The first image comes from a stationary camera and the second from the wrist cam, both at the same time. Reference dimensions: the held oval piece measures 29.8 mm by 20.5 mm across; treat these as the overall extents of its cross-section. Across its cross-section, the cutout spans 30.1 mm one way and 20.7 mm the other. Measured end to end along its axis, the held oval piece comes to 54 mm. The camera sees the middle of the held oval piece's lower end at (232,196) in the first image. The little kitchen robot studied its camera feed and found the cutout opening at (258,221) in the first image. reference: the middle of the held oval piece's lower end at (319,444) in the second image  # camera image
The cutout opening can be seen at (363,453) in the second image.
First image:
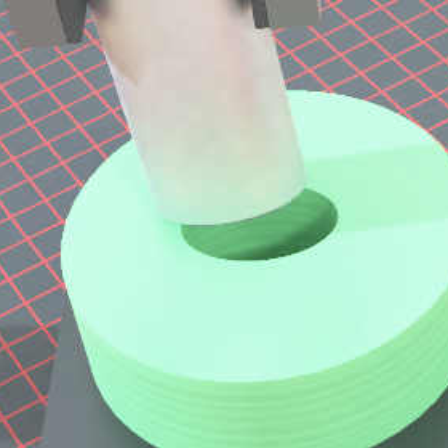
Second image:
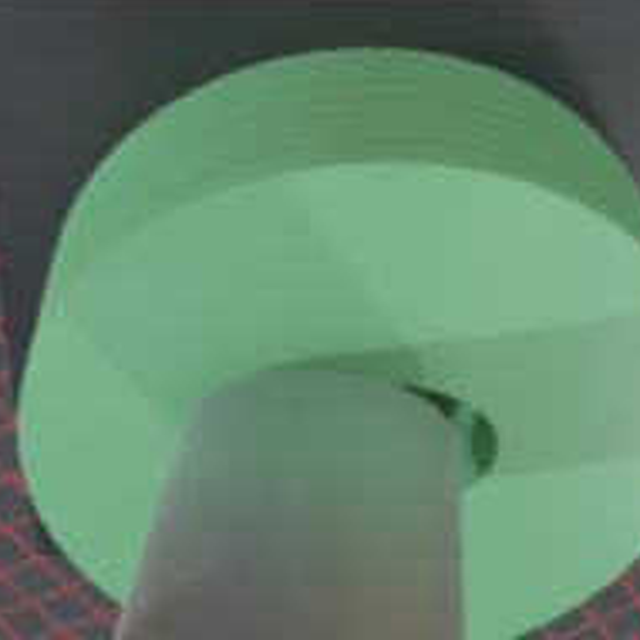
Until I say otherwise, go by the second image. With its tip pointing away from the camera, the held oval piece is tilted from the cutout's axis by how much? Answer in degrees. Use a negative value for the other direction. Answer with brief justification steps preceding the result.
Tip at (319,444)
20 mm back along its center line: (303,561)
If it were straight, that would be at (325,582)
The difference has a component of 19.8 px nearer to the camera
At about 6.82 px/mm, that's 19.8 / 6.82 = 2.9 mm
Its rear end leans asin(2.9 / 20) = 8° that way, so its tip points further from the camera
Final answer: 8
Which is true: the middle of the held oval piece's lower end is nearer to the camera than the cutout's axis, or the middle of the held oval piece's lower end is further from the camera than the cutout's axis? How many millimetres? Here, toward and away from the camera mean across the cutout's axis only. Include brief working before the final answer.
The second image: tip at (319,444), cutout at (363,453)
The first image: tip at (232,196), cutout at (258,221)
Let g be the gap along the axis, d the offset away from the second image's camera, and s the offset to the right in the second image
s ≈ -4.6 mm
In the second image it looks -1.4 mm out along the axis: 0.68 g + 0.73 d + 0.02 s = -1.4
In the first image it looks 5.6 mm out along the axis: 0.73 g - 0.68 d - 0.06 s = 5.6
Solving: g = 3.0 mm, d = -4.6 mm
Final answer: nearer, 4.6 mm
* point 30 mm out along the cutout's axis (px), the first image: (237,97)
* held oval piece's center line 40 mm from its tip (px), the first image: (178,9)
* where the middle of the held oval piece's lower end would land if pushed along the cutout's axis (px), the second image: (319,426)
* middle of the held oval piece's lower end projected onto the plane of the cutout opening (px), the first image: (234,207)
